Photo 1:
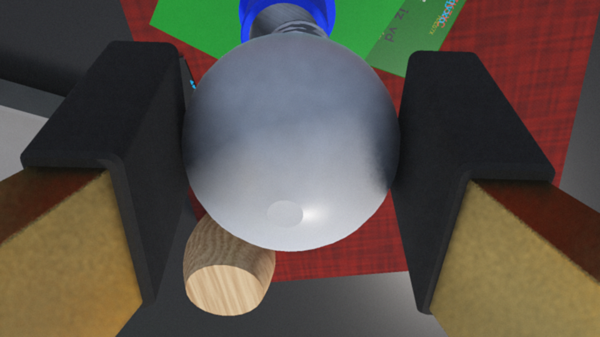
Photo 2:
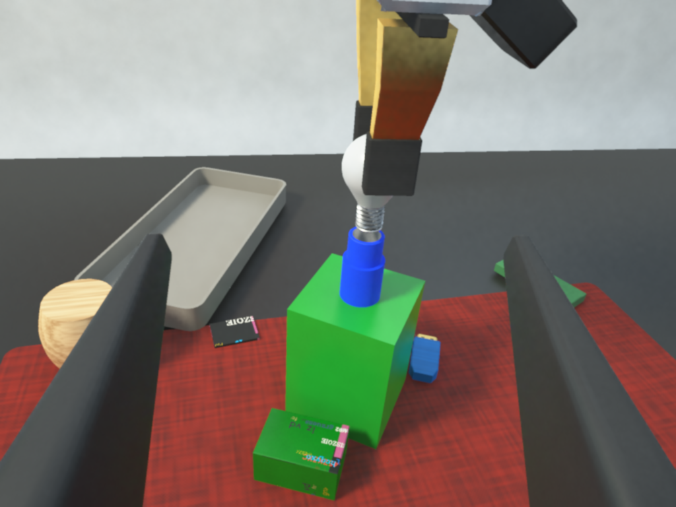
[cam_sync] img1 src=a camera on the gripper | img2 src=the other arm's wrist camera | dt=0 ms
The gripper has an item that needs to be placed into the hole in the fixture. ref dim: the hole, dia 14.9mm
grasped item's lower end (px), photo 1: (299, 52)
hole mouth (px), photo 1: (284, 38)
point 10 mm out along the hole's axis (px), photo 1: (282, 58)
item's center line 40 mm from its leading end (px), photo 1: (288, 176)
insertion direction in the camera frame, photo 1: [0.01, -0.59, 0.80]
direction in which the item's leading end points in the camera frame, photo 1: [0.03, -0.60, 0.80]
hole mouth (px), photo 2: (366, 234)
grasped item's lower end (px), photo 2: (368, 226)
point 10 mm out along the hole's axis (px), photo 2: (368, 217)
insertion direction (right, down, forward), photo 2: [-0.07, 0.83, 0.56]
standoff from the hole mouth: 6.7 mm
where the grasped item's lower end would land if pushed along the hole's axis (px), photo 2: (367, 237)
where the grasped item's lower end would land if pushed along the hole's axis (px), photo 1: (299, 39)
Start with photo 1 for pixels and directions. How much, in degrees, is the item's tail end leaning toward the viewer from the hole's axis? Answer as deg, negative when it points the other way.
-1
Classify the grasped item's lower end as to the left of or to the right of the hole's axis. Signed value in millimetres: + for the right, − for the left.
+3.1
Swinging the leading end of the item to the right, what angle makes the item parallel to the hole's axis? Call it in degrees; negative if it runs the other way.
-1
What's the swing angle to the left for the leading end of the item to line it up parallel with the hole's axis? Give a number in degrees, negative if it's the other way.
+1
